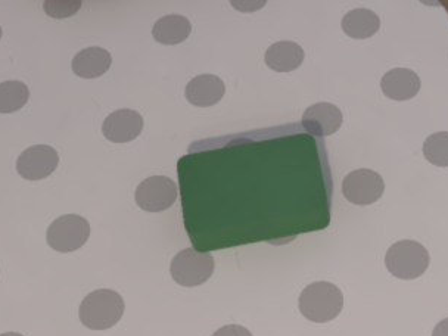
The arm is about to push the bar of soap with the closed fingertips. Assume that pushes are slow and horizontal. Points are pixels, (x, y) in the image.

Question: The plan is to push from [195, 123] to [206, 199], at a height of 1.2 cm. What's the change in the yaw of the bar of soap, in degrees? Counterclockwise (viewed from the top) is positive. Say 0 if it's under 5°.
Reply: 30
